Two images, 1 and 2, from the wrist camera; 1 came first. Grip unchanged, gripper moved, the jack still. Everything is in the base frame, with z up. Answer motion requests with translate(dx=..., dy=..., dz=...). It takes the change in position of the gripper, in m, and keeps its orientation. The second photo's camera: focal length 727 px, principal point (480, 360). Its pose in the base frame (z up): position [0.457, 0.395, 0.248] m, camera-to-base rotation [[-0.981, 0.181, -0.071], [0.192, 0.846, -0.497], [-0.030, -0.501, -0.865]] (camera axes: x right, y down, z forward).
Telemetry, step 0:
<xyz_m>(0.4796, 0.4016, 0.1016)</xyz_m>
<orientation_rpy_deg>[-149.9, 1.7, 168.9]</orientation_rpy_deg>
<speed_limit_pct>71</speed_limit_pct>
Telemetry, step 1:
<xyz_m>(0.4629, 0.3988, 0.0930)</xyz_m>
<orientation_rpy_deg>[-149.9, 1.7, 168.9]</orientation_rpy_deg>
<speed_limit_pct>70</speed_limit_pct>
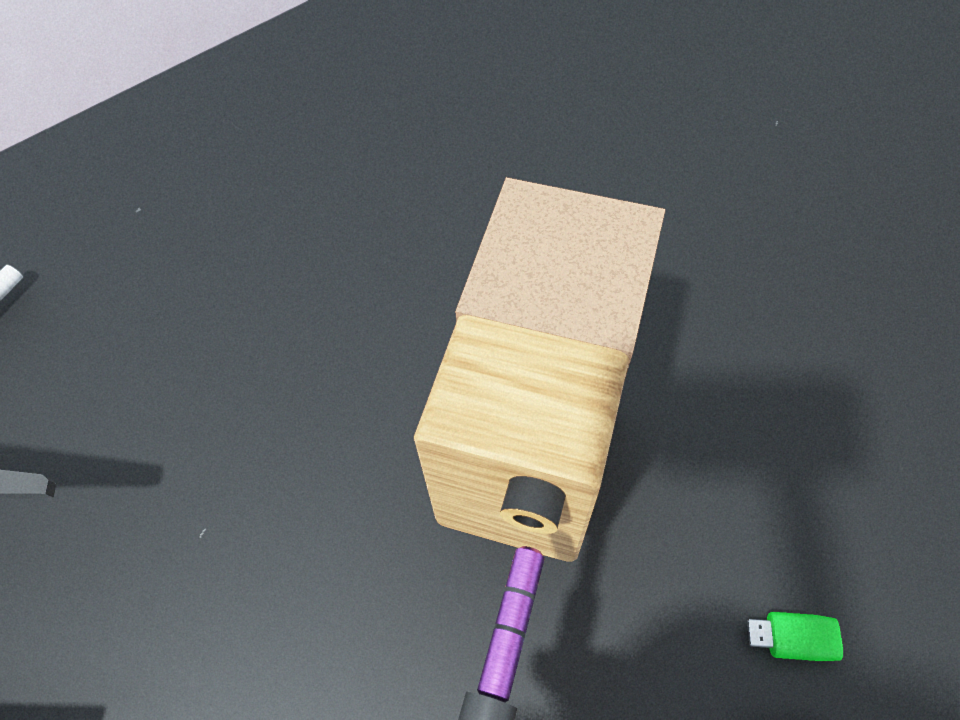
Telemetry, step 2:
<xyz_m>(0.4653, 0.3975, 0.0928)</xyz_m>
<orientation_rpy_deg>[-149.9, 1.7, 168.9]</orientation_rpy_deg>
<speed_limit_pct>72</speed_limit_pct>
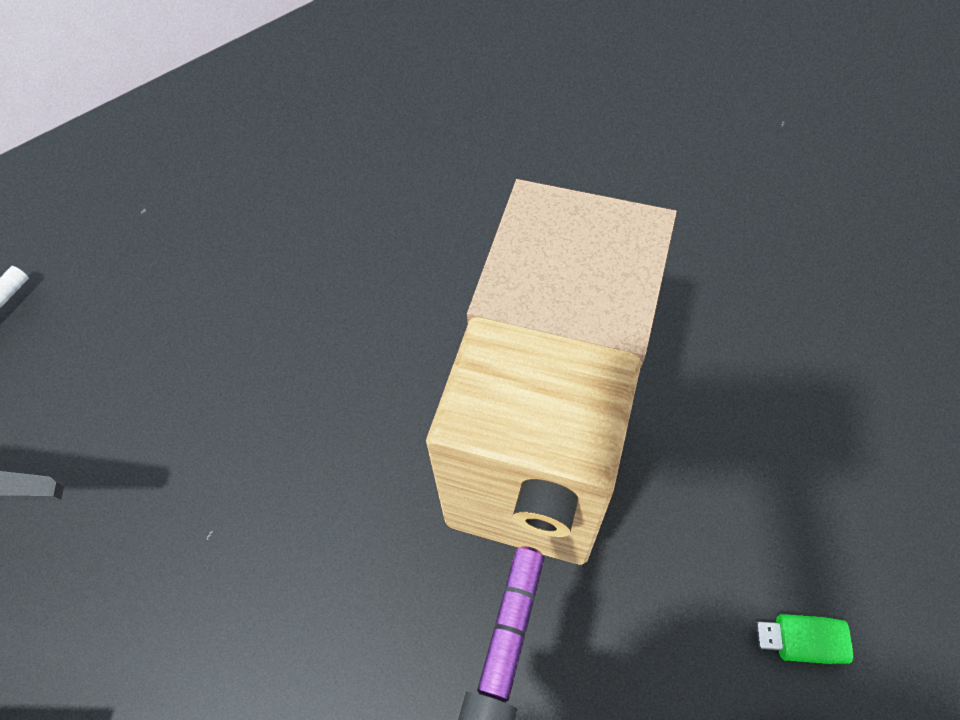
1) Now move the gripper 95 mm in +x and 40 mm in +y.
translate(dx=0.0950, dy=0.0400, dz=0.0000)
